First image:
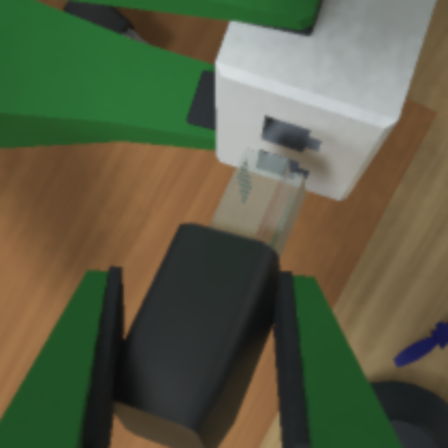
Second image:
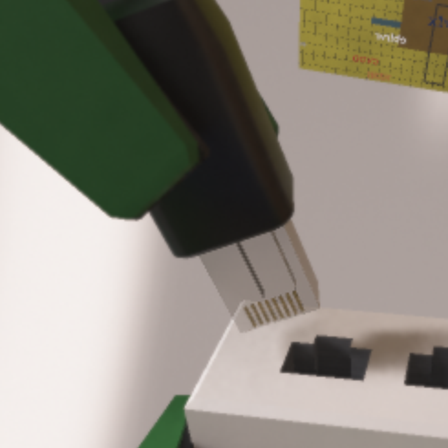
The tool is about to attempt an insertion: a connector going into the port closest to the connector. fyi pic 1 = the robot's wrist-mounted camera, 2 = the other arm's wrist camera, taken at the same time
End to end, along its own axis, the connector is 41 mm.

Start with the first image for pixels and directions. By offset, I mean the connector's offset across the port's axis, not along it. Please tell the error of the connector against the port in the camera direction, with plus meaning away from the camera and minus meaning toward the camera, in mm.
-6.2 mm

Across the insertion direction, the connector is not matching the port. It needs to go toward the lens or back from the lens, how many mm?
Back from the lens, 6.2 mm.

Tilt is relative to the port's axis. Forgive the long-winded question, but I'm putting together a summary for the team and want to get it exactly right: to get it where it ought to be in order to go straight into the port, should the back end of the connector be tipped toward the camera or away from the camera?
Away

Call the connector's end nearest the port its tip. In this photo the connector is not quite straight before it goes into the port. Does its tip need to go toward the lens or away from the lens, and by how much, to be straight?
Toward the lens, 16.4°

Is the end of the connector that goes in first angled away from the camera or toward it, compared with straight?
away

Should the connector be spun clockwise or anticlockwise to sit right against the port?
clockwise

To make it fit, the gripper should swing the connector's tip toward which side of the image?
Left

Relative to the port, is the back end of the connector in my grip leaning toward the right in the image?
No

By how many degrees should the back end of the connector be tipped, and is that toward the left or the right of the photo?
4.0°, toward the right.
